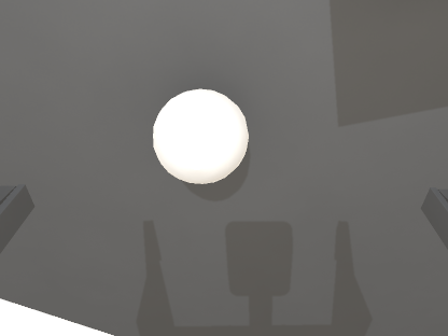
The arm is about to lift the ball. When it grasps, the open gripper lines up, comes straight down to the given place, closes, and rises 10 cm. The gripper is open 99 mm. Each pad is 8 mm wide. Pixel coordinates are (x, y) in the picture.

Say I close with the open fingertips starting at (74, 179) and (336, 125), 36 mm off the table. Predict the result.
It slips out of the fingers as they lift.
